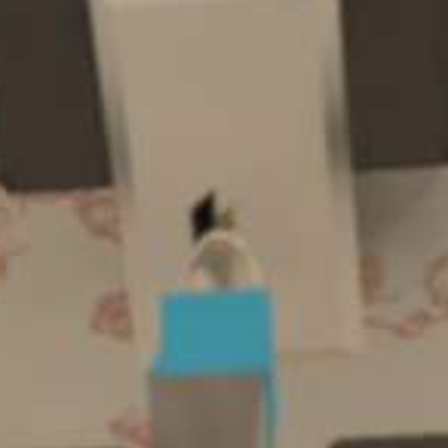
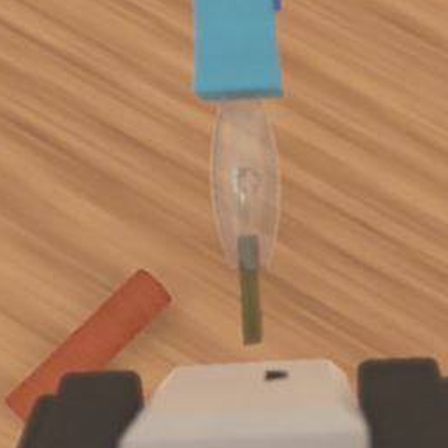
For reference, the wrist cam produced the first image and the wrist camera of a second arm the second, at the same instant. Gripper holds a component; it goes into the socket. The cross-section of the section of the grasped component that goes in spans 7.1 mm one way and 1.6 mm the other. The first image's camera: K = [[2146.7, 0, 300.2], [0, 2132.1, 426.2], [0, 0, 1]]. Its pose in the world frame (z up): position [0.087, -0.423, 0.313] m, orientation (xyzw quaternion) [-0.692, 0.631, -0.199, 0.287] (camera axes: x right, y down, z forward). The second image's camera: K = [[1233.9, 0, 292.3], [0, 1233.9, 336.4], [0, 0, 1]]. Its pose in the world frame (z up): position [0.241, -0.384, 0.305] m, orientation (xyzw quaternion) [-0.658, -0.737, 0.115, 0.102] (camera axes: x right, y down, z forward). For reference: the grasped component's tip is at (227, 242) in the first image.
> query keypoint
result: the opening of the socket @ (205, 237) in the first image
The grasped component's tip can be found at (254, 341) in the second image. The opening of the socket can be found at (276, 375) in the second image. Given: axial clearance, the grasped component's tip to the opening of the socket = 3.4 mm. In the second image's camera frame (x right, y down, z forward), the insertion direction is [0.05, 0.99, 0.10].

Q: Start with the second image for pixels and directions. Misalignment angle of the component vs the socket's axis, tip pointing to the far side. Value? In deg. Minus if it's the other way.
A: 0
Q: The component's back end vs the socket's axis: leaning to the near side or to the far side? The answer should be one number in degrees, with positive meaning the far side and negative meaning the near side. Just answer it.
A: 0
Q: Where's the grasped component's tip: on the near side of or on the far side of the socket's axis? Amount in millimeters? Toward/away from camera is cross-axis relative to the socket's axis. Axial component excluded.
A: Near side, 0.6 mm
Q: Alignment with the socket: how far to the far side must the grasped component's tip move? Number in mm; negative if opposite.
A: 0.6
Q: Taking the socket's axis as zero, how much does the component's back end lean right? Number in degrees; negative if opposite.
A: 0
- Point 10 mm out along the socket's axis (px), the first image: (201, 282)
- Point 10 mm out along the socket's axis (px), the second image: (270, 269)
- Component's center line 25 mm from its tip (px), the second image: (239, 71)
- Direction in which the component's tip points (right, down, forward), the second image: [0.05, 0.99, 0.10]
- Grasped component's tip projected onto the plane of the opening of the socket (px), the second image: (256, 377)
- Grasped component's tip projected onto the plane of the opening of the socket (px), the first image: (228, 228)
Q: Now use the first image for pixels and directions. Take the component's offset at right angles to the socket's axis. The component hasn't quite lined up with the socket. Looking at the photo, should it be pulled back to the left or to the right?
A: It should be pulled back to the left.
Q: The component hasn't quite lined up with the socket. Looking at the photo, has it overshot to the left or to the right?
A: It has overshot to the right.
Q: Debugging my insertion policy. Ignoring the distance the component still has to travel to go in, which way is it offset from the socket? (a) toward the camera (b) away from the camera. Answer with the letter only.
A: a
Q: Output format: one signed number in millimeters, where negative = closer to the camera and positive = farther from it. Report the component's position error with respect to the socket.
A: -1.0
